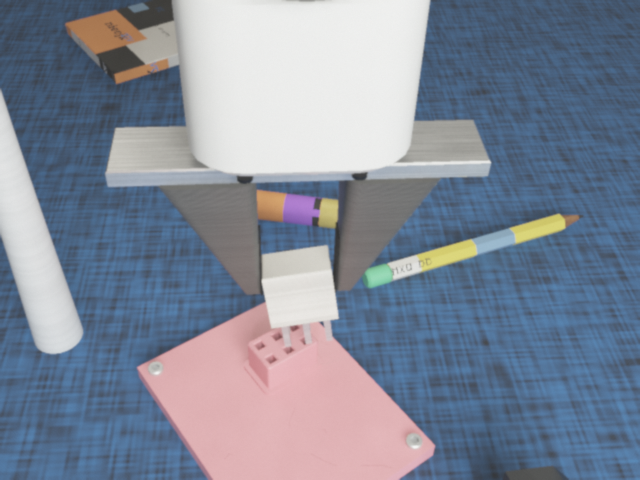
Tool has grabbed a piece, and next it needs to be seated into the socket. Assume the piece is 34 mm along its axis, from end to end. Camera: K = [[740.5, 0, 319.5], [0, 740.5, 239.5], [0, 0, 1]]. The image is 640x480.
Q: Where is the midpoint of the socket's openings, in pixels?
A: (282, 342)

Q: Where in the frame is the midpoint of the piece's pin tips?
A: (308, 335)

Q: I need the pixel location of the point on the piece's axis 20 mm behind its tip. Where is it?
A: (301, 293)

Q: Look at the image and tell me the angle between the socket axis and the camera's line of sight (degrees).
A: 39.0

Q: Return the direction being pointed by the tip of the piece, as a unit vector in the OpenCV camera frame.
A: [0.13, 0.84, 0.52]

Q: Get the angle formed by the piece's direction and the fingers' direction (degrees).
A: 14.5

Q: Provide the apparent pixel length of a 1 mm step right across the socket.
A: 2.6

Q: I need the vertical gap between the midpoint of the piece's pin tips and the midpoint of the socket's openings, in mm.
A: 2.5

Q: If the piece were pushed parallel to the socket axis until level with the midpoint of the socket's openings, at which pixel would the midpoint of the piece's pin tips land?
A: (308, 339)

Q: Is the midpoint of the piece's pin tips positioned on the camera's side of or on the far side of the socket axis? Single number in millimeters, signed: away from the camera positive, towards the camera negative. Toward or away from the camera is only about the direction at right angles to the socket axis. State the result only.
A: +1.4

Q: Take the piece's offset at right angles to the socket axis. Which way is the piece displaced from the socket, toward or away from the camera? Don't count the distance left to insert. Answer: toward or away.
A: away

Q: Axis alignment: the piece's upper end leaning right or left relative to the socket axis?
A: left

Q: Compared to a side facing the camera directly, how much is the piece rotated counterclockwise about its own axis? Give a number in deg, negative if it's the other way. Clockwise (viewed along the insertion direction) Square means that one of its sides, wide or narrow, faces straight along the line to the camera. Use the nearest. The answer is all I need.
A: -3.0

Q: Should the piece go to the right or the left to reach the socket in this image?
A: The left

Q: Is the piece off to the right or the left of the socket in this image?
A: The right

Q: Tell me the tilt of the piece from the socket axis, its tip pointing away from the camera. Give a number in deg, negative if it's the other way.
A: -11.7

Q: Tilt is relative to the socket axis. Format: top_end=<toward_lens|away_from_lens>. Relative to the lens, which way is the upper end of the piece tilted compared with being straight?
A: top_end=away_from_lens

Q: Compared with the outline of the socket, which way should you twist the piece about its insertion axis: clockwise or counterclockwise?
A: Twist it counterclockwise.

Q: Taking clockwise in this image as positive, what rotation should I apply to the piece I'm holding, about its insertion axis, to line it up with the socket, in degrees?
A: -31.7°
